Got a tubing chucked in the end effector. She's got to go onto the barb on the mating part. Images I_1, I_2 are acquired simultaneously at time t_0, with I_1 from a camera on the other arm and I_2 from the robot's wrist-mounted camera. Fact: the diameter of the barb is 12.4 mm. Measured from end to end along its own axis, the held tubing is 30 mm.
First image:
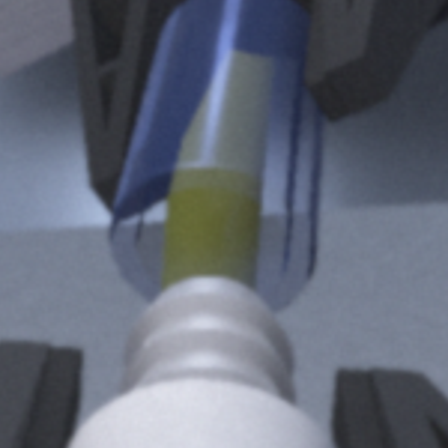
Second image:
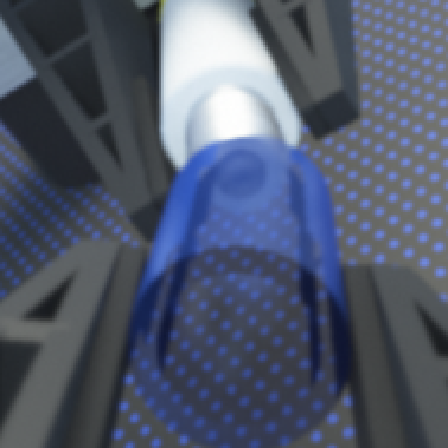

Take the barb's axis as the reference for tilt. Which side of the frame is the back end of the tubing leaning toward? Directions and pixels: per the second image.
Left
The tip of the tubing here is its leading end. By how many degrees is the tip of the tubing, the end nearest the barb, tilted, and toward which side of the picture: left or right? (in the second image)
6° to the right
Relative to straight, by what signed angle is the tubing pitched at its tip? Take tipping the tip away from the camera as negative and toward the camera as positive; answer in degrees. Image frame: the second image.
-4°
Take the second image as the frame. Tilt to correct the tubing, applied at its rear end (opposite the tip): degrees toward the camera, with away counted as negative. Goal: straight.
-4°
